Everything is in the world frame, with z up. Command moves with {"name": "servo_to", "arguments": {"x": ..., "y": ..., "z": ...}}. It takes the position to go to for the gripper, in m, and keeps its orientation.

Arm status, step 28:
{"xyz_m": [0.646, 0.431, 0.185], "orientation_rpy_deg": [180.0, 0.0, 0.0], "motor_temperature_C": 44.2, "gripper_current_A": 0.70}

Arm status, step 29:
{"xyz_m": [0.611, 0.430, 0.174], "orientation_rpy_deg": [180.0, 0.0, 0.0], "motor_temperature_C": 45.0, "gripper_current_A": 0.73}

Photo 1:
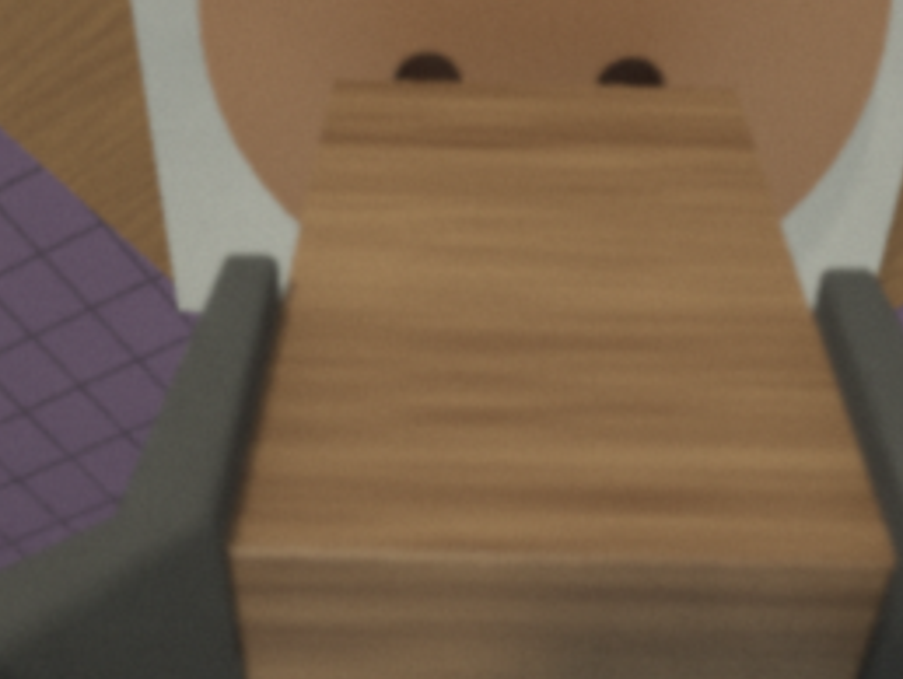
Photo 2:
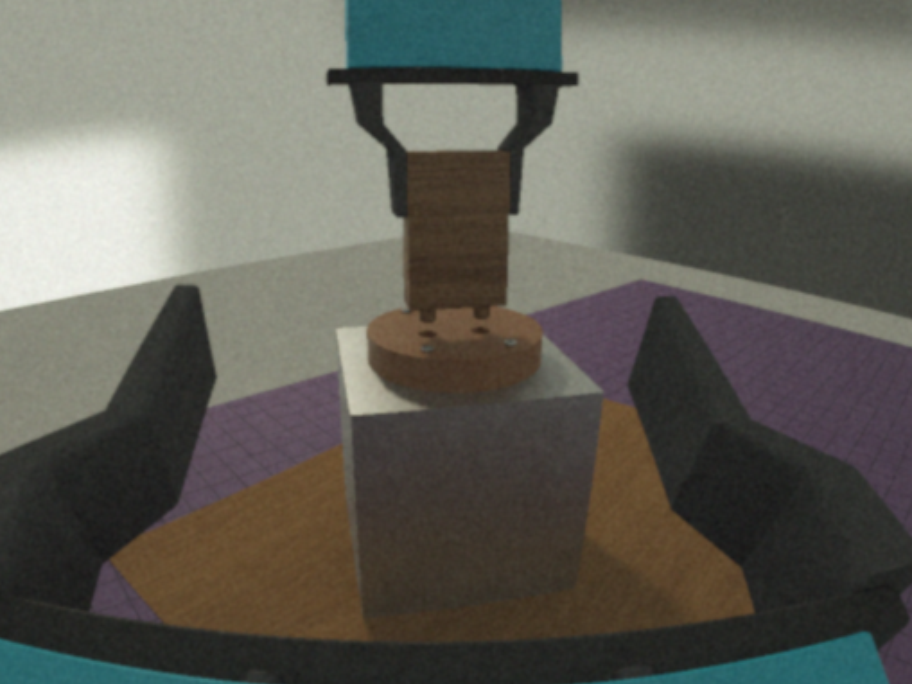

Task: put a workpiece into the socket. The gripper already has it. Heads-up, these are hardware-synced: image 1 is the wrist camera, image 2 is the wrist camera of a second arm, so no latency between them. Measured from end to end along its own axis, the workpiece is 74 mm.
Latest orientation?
[180.0, 0.0, 0.0]
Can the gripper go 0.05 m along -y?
{"name": "servo_to", "arguments": {"x": 0.611, "y": 0.380, "z": 0.174}}
